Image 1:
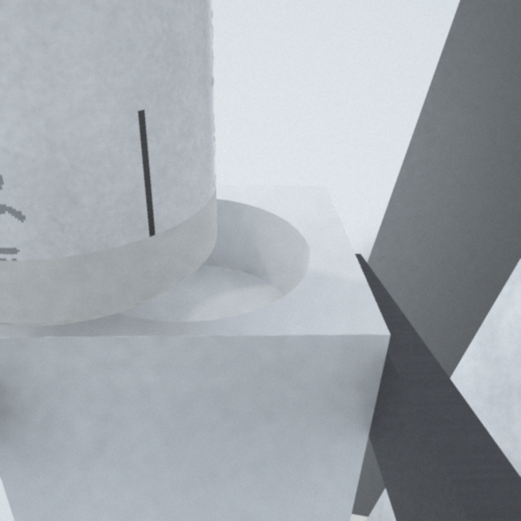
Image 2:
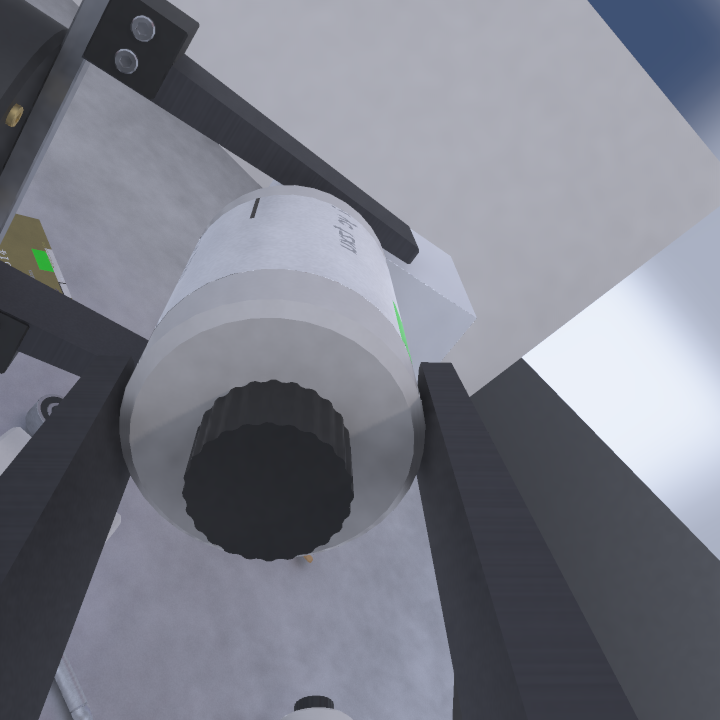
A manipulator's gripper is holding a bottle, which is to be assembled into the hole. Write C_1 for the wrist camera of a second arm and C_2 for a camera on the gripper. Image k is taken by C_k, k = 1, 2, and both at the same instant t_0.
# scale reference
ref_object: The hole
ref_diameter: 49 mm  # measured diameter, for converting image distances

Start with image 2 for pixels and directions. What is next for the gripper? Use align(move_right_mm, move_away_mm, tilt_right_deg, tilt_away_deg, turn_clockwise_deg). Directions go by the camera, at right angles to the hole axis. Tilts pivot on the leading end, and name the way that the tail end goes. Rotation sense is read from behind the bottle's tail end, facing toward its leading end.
align(5.4, 22.9, -1, 1, 0)
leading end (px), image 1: (74, 246)
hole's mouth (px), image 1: (189, 247)
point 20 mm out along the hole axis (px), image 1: (186, 152)
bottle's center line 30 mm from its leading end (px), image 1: (40, 55)
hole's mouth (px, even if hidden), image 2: (303, 350)
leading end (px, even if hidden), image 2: (290, 280)
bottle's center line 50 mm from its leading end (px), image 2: (281, 374)
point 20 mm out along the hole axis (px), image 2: (300, 386)
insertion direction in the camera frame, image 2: [-0.03, -0.45, 0.89]
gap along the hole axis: 9 mm
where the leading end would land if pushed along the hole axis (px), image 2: (292, 268)
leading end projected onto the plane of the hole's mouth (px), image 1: (80, 289)
